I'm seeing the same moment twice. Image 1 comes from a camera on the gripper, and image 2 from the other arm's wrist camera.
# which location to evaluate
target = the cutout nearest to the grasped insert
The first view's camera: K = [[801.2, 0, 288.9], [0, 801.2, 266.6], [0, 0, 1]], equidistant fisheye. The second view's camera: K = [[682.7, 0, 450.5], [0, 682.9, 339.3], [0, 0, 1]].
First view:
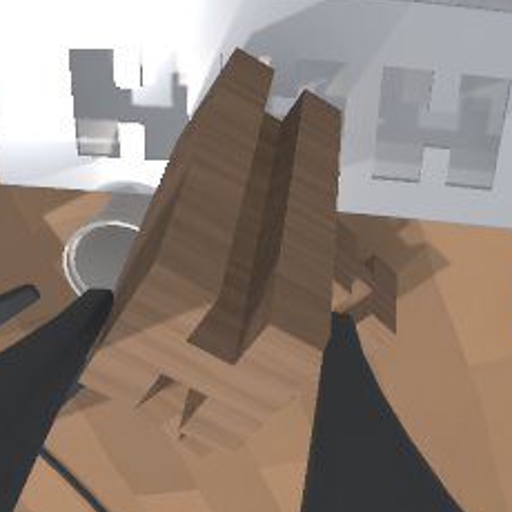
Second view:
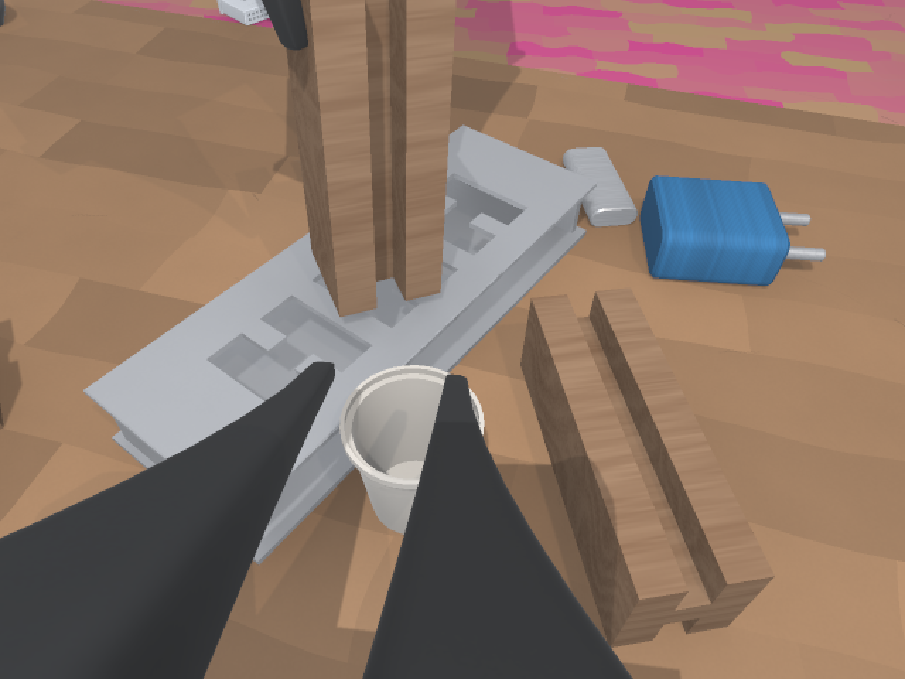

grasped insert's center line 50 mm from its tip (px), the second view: (367, 108)
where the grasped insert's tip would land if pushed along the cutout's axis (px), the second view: (375, 284)
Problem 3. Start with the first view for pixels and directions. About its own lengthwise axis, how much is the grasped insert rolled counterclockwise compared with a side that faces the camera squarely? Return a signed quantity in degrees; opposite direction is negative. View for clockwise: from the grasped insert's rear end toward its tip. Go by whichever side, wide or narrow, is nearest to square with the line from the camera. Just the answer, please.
-18
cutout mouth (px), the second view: (385, 274)
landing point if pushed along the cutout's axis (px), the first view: (260, 116)
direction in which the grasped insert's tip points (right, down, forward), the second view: [-0.05, 0.68, 0.73]
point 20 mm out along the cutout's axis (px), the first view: (271, 153)
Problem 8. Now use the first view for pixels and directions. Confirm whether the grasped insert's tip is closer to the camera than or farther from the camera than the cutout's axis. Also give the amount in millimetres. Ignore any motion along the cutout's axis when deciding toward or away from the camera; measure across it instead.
farther, 2 mm
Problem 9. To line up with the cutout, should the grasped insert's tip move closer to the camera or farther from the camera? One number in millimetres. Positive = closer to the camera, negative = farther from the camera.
2
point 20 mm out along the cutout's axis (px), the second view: (382, 220)
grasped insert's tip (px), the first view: (257, 125)
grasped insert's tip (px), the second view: (374, 271)
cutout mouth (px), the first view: (281, 115)
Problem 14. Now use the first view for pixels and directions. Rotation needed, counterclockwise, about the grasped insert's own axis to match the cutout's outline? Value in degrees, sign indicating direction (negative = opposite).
30
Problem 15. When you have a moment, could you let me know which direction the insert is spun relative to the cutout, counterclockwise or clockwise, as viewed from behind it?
Clockwise
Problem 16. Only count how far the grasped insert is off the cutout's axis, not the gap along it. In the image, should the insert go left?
No
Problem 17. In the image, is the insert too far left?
Yes
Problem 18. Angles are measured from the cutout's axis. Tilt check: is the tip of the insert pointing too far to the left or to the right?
left
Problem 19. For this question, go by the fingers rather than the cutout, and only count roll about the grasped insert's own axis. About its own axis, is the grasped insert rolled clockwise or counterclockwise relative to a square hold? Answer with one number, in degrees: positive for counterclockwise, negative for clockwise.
-30
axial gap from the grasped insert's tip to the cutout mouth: 5 mm
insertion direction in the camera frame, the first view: [0.11, -0.58, 0.81]
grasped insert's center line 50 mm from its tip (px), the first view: (228, 242)
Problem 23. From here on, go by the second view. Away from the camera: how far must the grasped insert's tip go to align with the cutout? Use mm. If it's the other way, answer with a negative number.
4
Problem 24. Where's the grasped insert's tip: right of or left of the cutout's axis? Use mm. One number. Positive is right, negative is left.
-3
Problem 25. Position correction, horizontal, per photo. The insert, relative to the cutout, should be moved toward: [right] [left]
Right
